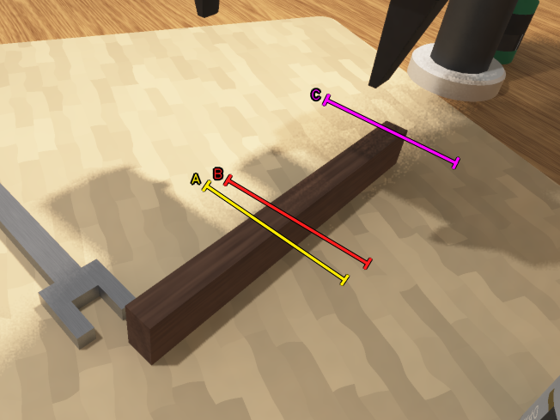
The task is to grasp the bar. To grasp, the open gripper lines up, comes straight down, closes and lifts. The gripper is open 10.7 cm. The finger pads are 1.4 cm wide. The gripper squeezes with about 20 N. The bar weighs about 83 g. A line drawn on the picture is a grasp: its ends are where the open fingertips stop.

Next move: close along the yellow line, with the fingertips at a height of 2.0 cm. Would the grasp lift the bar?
Yes.
